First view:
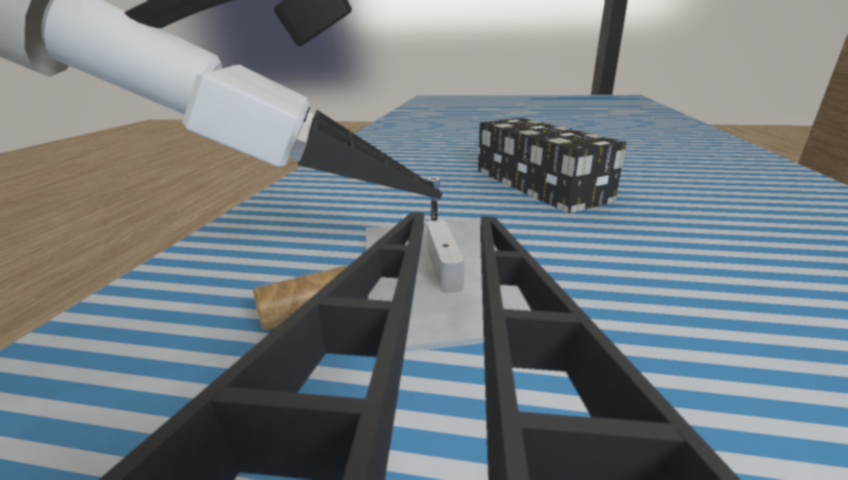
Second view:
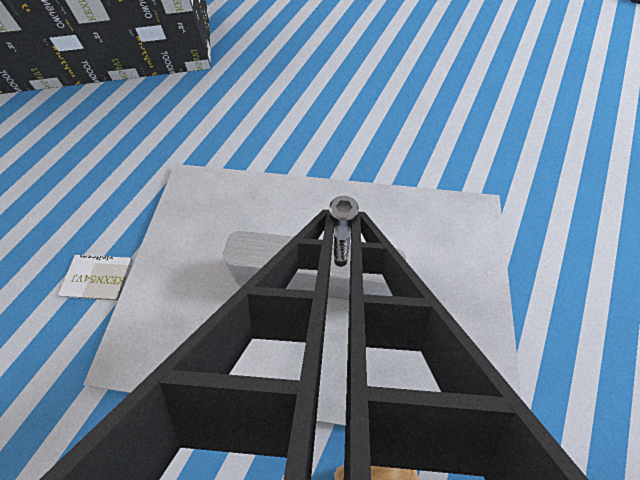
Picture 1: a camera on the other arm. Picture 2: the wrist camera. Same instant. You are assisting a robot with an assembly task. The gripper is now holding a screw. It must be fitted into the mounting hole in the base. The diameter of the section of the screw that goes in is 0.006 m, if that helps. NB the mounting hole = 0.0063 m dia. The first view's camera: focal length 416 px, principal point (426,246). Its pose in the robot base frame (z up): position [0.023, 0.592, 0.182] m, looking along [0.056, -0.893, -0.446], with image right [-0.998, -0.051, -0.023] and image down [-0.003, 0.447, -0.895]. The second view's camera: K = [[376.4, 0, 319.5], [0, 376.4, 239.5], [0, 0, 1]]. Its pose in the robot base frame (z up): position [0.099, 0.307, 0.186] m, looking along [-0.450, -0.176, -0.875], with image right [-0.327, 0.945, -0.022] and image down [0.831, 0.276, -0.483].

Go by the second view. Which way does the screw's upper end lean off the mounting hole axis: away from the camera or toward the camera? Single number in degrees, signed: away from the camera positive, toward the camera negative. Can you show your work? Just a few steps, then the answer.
Lower end at (341,254)
30 mm back along its center line: (343,212)
If it were straight, that would be at (343,212)
The difference has a component of 0.1 px toward the camera
At about 2.63 px/mm, that's 0.1 / 2.63 = 0.0 mm
Its upper end leans asin(0.0 / 30) = 0° that way
So: 0
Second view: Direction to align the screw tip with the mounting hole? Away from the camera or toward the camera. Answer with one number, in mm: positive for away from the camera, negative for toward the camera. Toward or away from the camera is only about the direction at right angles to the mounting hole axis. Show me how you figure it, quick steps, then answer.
The second view: lower end at (341,254), mounting hole at (340,260)
The first view: lower end at (434,219), mounting hole at (445,245)
Let g be the gap along the axis, d the offset away from the second view's camera, and s the offset to the right in the second view
s ≈ 0.0 mm
In the second view it looks 2.3 mm out along the axis: 0.44 g + 0.9 d = 2.3
In the first view it looks 20.2 mm out along the axis: 0.9 g + 0.11 d - 0.43 s = 20.2
Solving: g = 23.5 mm, d = -9.0 mm
So: 9.0
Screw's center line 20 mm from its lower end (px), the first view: (434,195)
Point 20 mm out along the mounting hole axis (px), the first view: (445,223)
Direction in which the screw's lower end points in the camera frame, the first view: [0.02, 0.89, 0.45]
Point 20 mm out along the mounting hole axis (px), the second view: (342,239)
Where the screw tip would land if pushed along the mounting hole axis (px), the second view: (339,278)
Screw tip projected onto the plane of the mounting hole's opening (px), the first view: (434,246)
